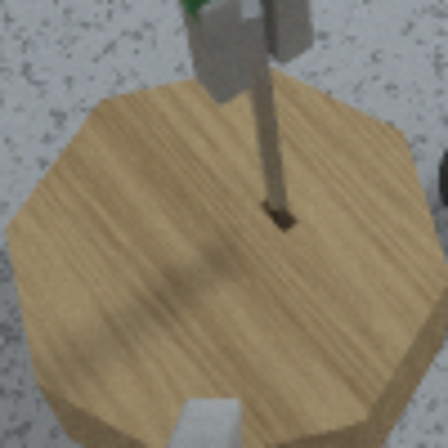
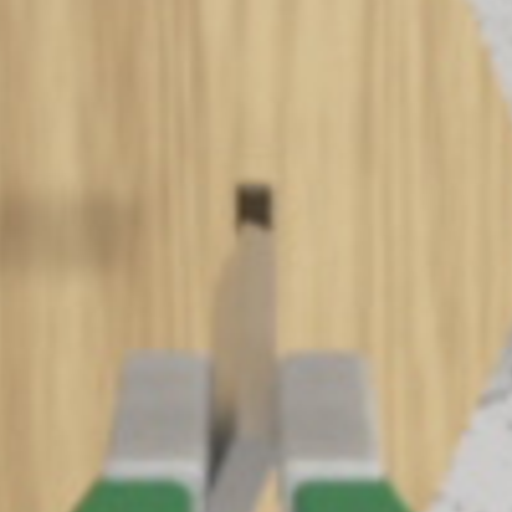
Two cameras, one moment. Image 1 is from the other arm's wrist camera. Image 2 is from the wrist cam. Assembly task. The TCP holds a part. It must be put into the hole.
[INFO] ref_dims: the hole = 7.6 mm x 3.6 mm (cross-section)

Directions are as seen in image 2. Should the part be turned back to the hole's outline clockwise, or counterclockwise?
counterclockwise
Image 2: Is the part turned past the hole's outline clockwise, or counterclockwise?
clockwise
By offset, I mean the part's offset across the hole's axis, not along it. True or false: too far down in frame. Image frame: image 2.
True
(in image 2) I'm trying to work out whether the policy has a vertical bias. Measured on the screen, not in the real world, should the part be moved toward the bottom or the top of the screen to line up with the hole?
Top
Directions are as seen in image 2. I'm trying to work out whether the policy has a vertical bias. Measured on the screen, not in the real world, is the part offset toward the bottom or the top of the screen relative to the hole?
Bottom
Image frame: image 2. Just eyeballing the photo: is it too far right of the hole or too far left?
It's too far left.
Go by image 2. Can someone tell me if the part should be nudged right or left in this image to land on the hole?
It should be nudged right.
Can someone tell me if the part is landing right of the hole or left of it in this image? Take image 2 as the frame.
It's landing left of it.
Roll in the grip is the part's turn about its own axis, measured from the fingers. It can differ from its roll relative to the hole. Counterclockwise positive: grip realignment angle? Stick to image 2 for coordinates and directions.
+23°
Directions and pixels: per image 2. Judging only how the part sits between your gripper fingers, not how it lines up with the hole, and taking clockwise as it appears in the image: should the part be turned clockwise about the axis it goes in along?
No
